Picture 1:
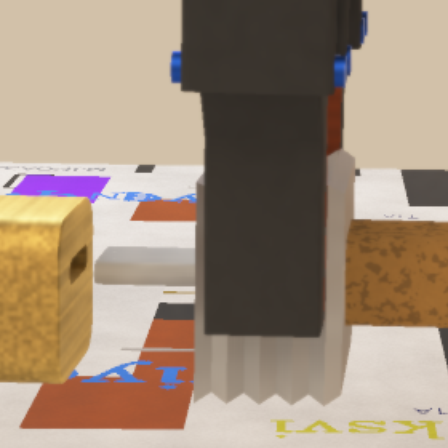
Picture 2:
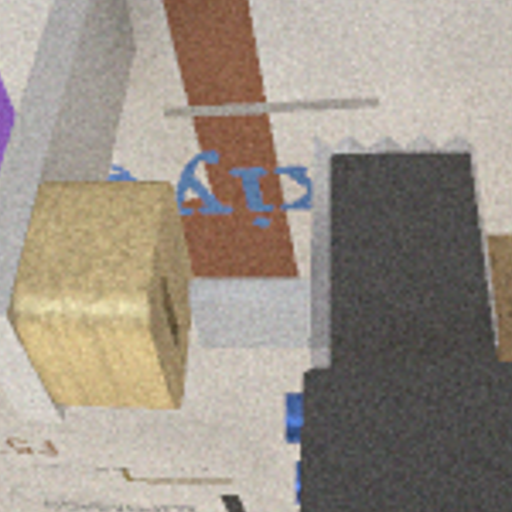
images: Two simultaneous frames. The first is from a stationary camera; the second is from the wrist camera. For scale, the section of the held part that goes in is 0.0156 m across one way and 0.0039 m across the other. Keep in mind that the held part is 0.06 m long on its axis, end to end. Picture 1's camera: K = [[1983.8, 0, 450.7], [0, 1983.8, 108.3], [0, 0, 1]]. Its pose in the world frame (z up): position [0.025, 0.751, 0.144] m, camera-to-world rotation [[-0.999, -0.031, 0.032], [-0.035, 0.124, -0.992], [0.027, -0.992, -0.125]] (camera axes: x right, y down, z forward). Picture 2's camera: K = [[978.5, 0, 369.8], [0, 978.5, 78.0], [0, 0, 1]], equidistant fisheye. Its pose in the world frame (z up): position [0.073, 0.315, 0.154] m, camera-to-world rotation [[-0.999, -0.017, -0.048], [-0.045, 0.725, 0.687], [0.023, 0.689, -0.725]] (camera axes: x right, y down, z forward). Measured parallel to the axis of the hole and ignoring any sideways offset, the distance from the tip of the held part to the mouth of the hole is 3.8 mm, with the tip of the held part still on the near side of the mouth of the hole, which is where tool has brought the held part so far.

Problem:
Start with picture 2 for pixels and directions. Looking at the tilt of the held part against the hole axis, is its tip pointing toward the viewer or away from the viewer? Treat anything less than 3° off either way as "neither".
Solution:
neither
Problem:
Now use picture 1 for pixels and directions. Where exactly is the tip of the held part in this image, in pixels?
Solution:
x=101, y=264
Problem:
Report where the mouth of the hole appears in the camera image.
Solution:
x=78, y=264
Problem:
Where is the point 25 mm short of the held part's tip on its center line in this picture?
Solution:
x=255, y=268
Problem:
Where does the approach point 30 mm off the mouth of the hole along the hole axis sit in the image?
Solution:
x=262, y=268
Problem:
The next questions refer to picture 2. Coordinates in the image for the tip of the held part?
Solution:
x=196, y=314
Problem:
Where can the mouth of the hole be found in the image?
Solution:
x=170, y=314
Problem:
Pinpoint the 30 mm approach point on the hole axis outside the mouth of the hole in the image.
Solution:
x=377, y=314
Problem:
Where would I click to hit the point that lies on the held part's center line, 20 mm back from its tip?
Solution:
x=334, y=314
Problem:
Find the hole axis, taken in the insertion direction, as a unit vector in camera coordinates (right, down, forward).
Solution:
[-1.00, 0.01, -0.02]
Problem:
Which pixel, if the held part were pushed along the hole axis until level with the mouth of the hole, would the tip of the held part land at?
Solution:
x=170, y=314
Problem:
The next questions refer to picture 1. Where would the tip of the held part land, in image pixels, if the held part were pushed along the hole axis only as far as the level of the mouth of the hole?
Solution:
x=78, y=264
